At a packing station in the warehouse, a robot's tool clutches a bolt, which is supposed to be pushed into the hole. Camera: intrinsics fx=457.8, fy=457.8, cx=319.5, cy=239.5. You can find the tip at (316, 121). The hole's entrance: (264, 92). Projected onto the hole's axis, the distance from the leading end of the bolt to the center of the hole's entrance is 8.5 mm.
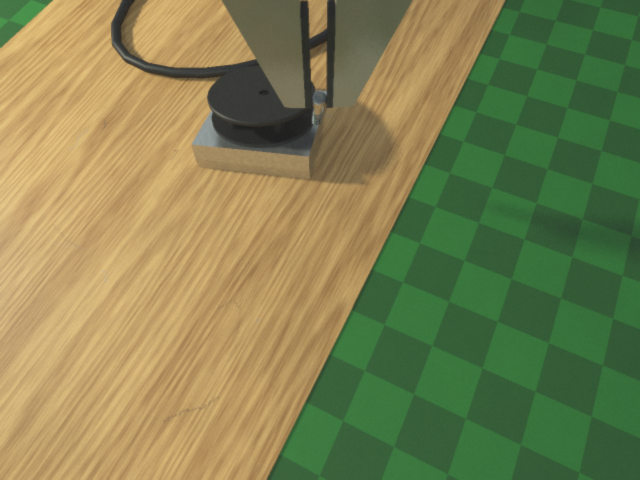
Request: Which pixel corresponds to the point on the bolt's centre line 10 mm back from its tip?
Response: (317, 108)
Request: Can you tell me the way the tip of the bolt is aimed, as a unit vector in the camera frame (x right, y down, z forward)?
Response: [-0.07, 0.18, 0.98]
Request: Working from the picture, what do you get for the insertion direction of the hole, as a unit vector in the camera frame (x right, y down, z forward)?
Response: [0.01, 0.66, 0.75]
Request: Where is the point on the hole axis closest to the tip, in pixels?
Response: (262, 72)
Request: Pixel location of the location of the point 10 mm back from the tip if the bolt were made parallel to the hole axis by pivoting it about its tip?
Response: (315, 95)
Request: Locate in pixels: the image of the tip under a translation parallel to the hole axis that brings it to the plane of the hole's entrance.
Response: (316, 142)
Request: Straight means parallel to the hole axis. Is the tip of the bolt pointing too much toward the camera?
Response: No
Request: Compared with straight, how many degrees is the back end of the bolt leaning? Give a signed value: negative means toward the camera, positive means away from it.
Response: -31°
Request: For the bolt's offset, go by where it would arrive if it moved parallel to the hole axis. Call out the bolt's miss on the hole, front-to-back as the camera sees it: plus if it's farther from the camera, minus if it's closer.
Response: -34.8 mm
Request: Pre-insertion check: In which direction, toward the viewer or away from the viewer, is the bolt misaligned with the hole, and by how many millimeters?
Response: Toward the viewer, 34.8 mm
